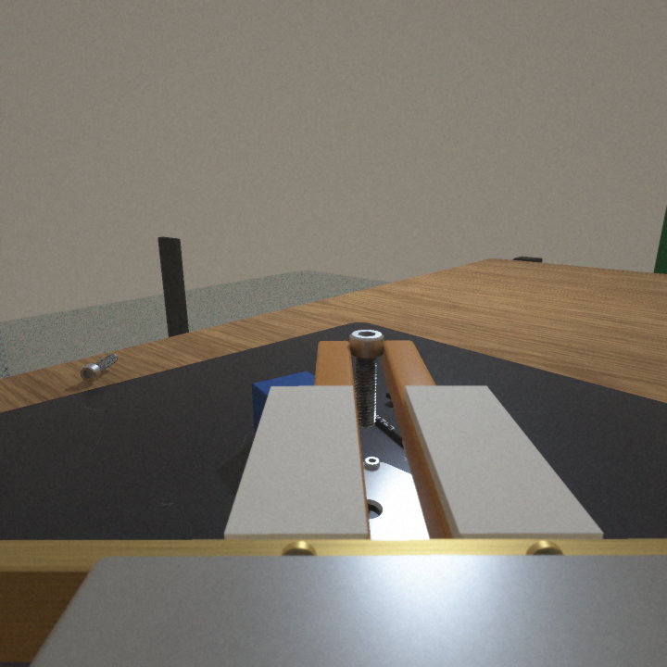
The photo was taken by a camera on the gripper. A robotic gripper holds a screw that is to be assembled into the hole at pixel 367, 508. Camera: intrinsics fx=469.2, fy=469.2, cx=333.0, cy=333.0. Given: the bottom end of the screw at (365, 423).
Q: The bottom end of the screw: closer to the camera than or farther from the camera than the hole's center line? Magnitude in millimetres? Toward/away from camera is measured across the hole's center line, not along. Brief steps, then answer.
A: Tip at (365, 423), hole at (367, 508)
Gap along the axis ≈ 29.4 mm
Pushed straight in, it lands at (363, 489)
Its miss has a component of 19.2 px farther from the camera
Scale that way ≈ 1.6 px/mm
Offset = 19.2 / 1.6 = 12.0 mm
Answer: farther, 12.0 mm
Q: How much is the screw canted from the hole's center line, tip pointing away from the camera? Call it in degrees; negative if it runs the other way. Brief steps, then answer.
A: If it were straight, the screw would be seen about 62° from end-on
It's seen about 62° from end-on
Its top leans 62 - 62 = 0°
Answer: 0
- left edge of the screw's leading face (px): (355, 423)
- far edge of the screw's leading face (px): (365, 418)
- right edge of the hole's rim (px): (379, 509)
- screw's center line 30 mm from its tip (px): (366, 349)
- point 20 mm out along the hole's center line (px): (368, 462)
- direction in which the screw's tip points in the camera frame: [0.00, 0.96, 0.29]
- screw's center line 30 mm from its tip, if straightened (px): (366, 349)
